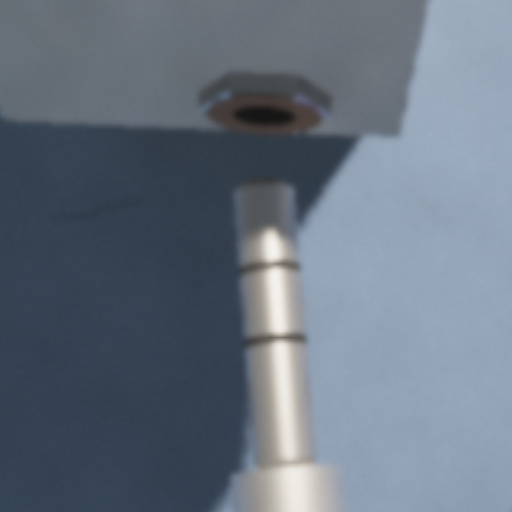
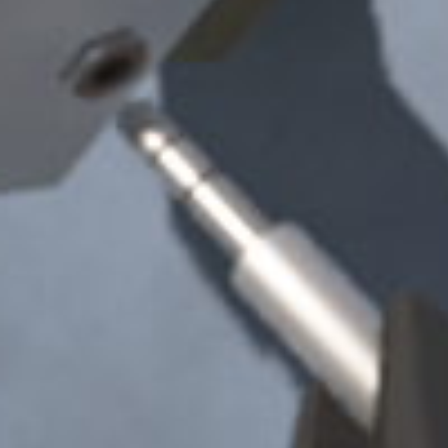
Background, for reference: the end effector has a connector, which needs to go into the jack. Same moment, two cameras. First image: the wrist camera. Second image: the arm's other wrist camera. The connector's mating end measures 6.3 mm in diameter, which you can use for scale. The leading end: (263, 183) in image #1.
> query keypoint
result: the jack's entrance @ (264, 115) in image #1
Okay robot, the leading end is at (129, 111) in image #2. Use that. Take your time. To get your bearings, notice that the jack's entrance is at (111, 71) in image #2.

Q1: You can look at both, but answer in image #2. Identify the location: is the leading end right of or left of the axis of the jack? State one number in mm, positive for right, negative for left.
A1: -1
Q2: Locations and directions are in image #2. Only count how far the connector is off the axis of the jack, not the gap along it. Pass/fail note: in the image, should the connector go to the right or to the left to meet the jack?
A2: To the right
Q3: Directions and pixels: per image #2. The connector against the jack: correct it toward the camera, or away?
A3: away
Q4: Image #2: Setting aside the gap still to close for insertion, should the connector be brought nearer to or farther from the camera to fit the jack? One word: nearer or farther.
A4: farther
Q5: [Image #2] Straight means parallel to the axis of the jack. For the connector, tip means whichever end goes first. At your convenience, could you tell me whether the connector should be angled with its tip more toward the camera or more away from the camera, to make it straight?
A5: Toward
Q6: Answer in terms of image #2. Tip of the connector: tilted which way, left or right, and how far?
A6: 6° to the left
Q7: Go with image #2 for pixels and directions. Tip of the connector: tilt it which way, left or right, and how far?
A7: 6° to the right
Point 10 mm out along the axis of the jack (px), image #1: (259, 204)
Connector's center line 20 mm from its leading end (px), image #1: (277, 372)
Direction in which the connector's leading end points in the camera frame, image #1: [-0.09, -0.97, 0.24]
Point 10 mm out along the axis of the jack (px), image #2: (147, 120)
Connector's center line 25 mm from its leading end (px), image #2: (241, 228)
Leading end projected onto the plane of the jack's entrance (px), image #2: (99, 69)
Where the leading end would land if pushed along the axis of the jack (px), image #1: (267, 107)
